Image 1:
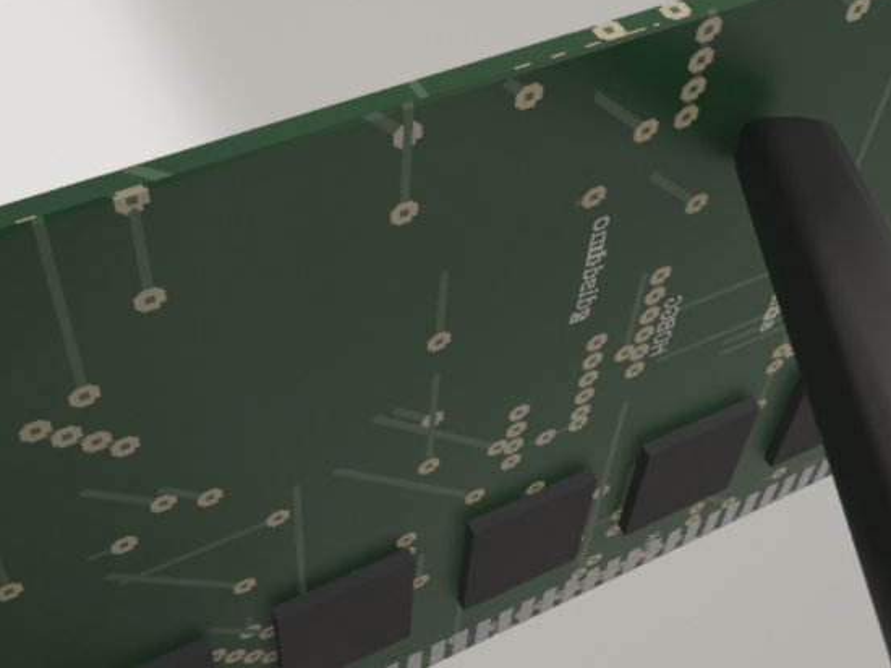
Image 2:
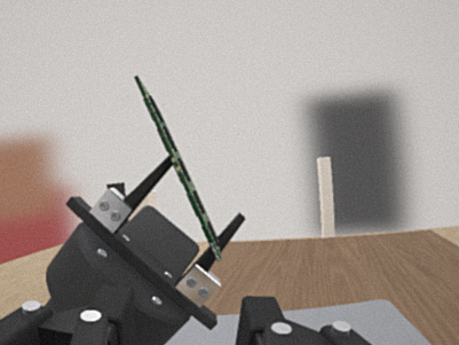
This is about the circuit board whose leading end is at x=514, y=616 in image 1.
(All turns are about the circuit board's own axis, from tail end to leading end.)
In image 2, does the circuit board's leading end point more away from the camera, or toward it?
Toward

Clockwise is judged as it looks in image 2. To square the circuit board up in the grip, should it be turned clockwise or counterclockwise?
Counterclockwise

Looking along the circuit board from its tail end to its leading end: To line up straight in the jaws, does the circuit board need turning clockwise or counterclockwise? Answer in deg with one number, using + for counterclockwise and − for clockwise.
-25
